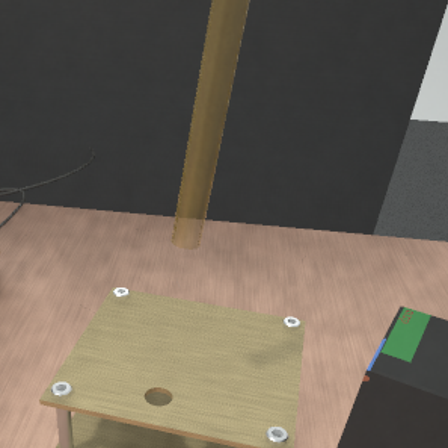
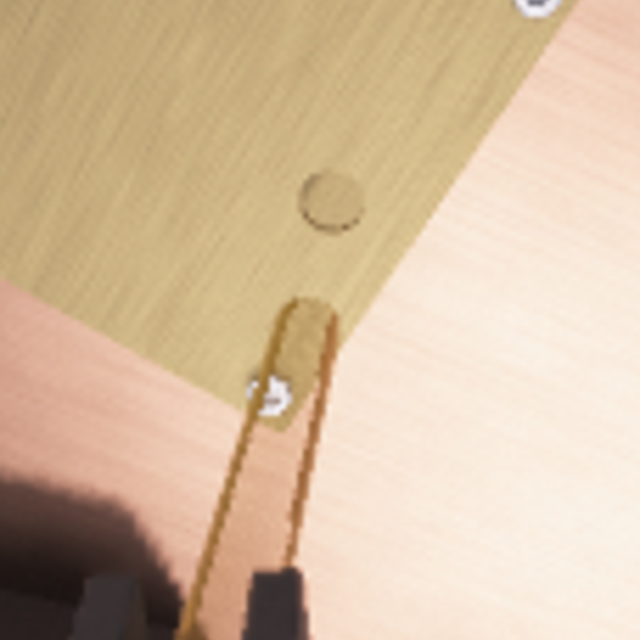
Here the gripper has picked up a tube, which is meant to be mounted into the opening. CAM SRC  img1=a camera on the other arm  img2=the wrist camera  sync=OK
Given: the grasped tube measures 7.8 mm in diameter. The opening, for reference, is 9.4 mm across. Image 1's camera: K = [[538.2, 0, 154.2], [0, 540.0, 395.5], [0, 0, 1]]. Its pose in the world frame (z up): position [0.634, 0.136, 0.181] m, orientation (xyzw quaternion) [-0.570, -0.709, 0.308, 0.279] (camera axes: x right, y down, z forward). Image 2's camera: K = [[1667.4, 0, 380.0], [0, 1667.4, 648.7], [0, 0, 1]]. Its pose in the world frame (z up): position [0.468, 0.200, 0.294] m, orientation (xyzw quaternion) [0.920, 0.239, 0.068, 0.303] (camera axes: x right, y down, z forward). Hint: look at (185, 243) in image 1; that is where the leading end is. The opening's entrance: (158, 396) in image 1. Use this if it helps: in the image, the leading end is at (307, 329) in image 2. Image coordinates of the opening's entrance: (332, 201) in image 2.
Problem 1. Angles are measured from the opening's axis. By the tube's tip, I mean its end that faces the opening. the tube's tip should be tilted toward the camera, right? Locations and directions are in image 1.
no
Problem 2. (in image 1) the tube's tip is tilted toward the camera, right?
yes
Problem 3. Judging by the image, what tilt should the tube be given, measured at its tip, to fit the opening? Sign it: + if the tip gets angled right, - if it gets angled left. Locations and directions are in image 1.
6°
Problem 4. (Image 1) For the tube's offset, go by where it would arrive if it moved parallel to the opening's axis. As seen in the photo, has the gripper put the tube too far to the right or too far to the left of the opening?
It has put it too far to the right.
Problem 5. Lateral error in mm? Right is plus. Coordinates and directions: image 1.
4.6 mm
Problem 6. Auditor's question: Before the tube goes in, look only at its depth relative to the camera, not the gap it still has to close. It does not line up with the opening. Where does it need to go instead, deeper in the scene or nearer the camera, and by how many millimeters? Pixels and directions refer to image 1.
Nearer the camera, 2.3 mm
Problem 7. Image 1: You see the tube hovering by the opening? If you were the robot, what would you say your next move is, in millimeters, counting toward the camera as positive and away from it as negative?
+2.3 mm
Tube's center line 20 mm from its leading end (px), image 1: (200, 165)
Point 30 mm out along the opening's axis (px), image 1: (163, 319)
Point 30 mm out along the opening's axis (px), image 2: (322, 288)
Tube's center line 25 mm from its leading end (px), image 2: (286, 409)
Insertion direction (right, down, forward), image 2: [0.02, -0.59, 0.81]
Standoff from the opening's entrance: 53.0 mm
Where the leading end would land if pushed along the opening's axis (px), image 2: (327, 166)
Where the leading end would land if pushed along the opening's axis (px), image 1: (172, 393)
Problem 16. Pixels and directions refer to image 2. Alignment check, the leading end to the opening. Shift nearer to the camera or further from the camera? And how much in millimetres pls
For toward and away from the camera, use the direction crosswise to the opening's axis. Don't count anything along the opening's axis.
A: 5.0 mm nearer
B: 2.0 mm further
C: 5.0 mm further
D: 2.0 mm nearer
C
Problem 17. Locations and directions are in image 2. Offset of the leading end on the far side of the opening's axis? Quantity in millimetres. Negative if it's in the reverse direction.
-5.0
